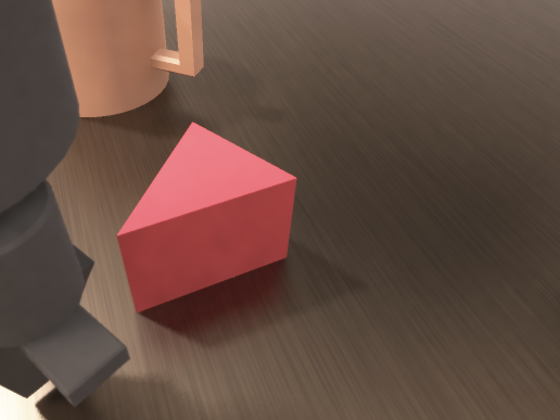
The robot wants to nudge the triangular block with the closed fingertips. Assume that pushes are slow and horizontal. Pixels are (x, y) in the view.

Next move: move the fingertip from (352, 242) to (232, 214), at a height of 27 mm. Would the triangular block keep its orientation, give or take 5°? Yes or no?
No
